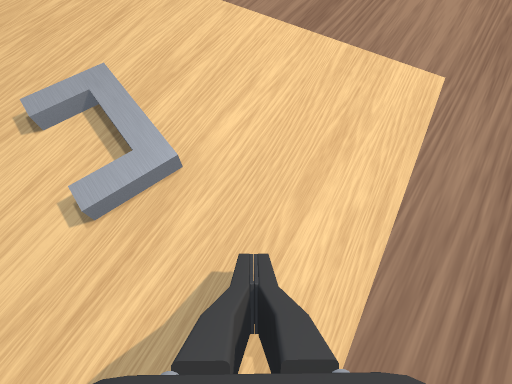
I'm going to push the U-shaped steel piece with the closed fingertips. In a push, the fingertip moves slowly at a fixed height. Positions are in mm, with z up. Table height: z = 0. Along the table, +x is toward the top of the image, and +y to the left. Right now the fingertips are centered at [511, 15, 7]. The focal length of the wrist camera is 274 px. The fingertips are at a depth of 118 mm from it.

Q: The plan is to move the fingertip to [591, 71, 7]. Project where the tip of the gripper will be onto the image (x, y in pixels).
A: [152, 129]

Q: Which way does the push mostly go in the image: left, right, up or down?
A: up

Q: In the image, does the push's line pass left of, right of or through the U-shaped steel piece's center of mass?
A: Right of it

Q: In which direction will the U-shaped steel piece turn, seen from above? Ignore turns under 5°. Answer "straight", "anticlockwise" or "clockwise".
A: anticlockwise

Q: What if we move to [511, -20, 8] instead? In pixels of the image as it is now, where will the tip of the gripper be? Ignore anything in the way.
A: [333, 275]

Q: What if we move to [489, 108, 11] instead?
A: [5, 333]
